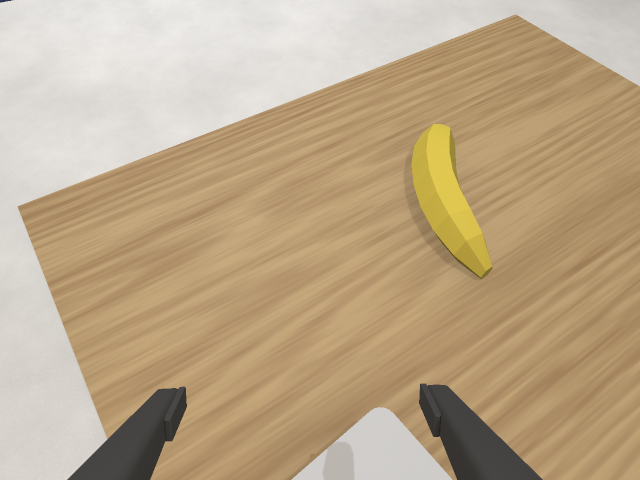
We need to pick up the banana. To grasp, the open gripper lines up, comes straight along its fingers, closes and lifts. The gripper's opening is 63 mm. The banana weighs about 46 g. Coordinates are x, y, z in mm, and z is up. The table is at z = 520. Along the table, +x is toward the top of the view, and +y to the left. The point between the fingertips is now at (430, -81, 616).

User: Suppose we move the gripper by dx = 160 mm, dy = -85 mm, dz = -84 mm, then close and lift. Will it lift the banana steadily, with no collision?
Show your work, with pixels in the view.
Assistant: Open fingertips: (396, 185) and (497, 185)
Their height above the table: 12 mm
Way in: clear.
The fingers overlap it by 23 mm from their tips.
Width at the pads: 28 mm
Once gripped, the pads press on it about 5° from head-on.
Weight: about 46 g
Center of mass: (442, 185)
The pads can hold that.
Answer: Yes

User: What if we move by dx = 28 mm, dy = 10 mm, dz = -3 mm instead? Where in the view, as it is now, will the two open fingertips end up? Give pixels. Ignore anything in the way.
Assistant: (171, 309) and (374, 307)

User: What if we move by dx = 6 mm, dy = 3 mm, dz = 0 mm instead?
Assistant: (179, 375) and (405, 373)

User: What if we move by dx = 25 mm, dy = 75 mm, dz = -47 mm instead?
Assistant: (22, 370) and (192, 367)

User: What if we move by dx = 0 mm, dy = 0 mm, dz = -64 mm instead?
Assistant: (220, 454) and (387, 451)
